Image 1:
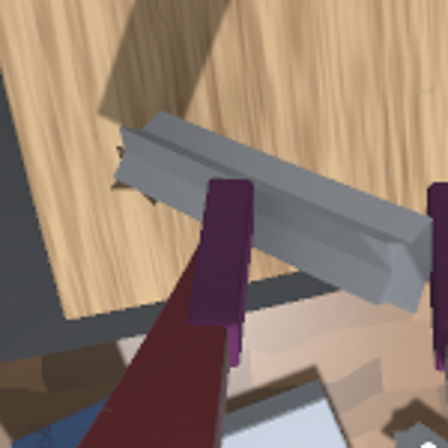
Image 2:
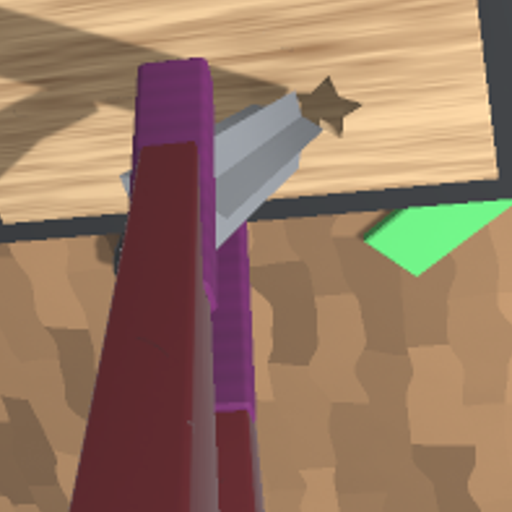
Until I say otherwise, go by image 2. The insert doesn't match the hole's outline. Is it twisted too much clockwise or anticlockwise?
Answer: clockwise
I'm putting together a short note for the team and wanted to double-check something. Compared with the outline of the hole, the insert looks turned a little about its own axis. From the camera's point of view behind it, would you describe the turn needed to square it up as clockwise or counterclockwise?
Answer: Counterclockwise
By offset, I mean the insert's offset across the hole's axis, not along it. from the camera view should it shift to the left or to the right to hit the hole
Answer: to the right
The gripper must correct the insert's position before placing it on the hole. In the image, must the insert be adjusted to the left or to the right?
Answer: To the right
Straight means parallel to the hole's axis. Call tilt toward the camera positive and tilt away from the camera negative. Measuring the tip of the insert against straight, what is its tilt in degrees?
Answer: -29°
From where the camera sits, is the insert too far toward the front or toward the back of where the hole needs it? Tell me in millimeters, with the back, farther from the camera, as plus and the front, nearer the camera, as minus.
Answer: +2 mm
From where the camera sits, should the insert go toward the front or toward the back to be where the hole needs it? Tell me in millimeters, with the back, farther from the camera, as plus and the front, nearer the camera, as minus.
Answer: -2 mm
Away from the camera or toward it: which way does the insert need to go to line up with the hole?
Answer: toward
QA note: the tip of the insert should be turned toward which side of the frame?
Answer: Left
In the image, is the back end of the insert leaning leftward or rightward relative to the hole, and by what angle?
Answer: Leftward, 12°
